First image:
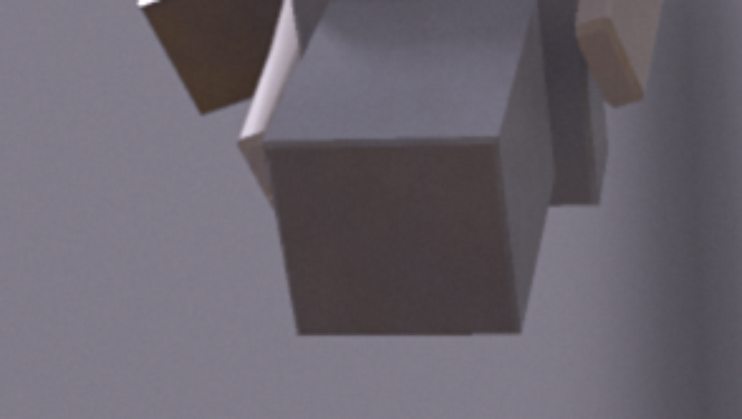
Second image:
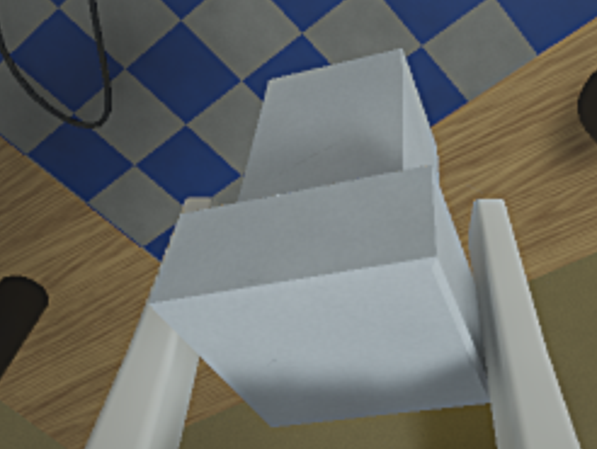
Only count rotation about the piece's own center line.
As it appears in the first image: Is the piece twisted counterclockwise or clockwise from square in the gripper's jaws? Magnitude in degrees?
Clockwise, 17.8 degrees
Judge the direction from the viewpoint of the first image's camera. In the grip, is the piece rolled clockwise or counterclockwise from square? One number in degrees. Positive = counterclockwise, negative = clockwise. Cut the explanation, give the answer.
-17.8
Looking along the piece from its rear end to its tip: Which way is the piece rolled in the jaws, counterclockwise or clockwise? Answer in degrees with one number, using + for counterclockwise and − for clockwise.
17.8
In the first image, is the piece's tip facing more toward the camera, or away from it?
Toward
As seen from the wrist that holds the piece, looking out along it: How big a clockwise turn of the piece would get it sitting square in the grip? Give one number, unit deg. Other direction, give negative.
17.8
